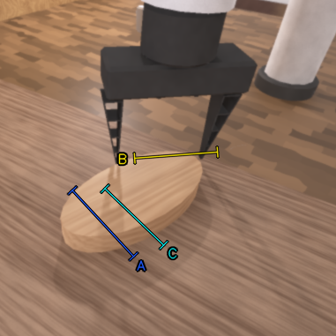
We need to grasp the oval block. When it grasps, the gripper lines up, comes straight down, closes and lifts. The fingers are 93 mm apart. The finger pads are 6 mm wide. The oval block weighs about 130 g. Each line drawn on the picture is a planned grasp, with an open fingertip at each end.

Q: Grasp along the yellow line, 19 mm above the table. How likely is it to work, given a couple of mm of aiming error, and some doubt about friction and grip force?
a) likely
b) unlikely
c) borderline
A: b
